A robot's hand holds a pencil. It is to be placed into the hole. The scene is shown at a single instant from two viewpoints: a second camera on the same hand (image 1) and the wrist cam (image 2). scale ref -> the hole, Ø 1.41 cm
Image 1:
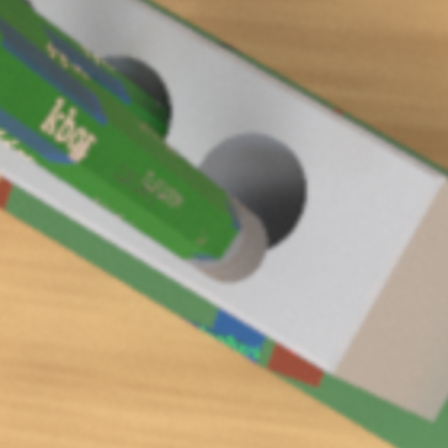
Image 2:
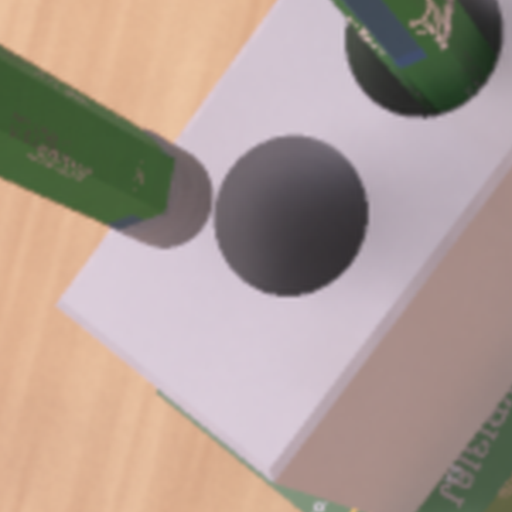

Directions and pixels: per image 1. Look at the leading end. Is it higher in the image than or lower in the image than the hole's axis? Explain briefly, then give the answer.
Leading end at (232, 247), hole at (249, 193)
Gap along the axis ≈ 8.5 mm
Pushed straight in, it lands at (258, 262)
Its miss has a component of 69.3 px toward the bottom of the picture
Scale that way ≈ 8.64 px/mm
Offset = 69.3 / 8.64 = 8.0 mm
Answer: Lower
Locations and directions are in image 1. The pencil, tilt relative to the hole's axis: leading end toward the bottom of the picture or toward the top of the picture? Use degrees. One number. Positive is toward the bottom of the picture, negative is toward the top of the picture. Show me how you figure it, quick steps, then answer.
Leading end at (232, 247)
50 mm back along its center line: (43, 107)
If it were straight, that would be at (16, 117)
The difference has a component of 8.6 px toward the top of the picture
At about 12.24 px/mm, that's 8.6 / 12.24 = 0.7 mm
Its tail end leans asin(0.7 / 50) = 1° that way, so its leading end points toward the bottom of the picture
Answer: 1
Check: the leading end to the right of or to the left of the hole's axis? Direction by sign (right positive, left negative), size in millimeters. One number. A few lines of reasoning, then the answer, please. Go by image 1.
Leading end at (232, 247), hole at (249, 193)
Gap along the axis ≈ 8.5 mm
Pushed straight in, it lands at (258, 262)
Its miss has a component of 9.6 px right
Scale that way ≈ 8.28 px/mm
Offset = 9.6 / 8.28 = 1.2 mm
Answer: 1.2
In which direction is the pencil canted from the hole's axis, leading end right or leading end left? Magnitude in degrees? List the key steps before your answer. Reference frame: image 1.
Leading end at (232, 247)
50 mm back along its center line: (43, 107)
If it were straight, that would be at (16, 117)
The difference has a component of 27.5 px right
At about 11.49 px/mm, that's 27.5 / 11.49 = 2.4 mm
Its tail end leans asin(2.4 / 50) = 3° that way, so its leading end points left
Answer: Left, 3 deg
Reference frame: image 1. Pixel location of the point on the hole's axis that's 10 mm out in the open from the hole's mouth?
(217, 171)
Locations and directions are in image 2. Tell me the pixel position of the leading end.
(169, 199)
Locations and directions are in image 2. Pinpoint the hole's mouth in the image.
(290, 216)
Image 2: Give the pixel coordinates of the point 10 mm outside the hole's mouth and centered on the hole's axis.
(255, 190)
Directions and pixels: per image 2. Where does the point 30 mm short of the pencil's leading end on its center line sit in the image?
(28, 126)
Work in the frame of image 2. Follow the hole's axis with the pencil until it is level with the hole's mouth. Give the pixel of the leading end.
(201, 220)
